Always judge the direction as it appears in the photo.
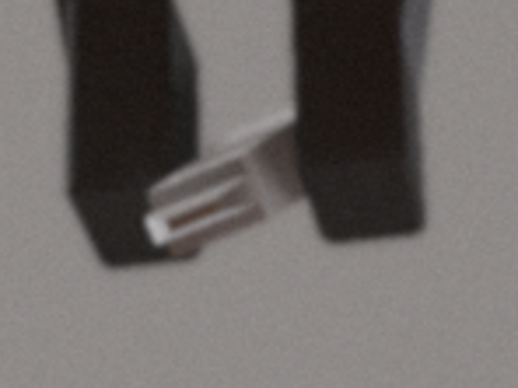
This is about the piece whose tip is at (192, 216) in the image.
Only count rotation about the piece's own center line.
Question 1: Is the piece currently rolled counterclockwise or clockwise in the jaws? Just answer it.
Counterclockwise
